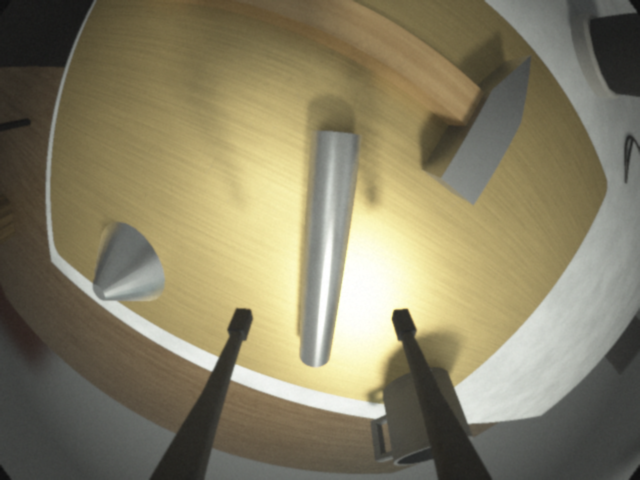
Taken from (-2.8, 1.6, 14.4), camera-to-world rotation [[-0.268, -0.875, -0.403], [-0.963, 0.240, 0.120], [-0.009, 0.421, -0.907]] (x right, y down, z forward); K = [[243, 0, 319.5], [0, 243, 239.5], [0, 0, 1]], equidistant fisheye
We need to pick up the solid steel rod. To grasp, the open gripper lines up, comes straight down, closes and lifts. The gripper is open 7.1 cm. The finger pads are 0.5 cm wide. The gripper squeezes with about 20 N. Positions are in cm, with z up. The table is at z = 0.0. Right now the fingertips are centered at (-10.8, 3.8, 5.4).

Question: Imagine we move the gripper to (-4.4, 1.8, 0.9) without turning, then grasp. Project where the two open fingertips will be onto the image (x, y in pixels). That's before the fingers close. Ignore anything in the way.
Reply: (262, 165) and (389, 165)

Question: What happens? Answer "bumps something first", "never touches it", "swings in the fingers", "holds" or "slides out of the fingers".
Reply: swings in the fingers
